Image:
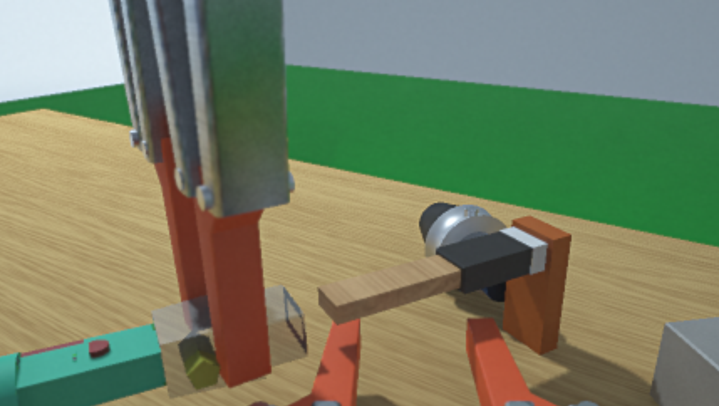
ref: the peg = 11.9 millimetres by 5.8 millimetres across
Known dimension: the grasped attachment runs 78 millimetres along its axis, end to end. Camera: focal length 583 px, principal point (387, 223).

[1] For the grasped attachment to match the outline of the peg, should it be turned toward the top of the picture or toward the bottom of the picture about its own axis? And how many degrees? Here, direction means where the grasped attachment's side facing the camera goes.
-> 2° down

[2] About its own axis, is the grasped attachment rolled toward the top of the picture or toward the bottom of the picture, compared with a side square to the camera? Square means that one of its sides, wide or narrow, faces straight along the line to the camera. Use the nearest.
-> Down

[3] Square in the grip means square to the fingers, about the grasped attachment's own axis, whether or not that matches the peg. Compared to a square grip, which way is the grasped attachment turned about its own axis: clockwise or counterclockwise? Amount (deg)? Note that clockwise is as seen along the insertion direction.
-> 0°

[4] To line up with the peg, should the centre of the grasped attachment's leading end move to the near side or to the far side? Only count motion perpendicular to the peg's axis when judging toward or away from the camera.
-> Near side

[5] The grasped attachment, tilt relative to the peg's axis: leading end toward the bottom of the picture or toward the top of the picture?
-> Down

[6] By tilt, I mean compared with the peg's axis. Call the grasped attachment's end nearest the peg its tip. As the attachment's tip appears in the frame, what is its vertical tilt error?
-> Tip tilted down

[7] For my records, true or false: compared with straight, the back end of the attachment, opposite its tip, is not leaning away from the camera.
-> False
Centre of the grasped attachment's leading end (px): (294, 319)
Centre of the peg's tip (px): (327, 305)
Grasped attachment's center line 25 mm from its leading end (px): (202, 342)
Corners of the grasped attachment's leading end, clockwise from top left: (282, 283), (305, 313), (308, 357), (286, 324)
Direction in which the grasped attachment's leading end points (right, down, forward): [0.89, -0.18, 0.41]
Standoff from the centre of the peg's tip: 7 mm
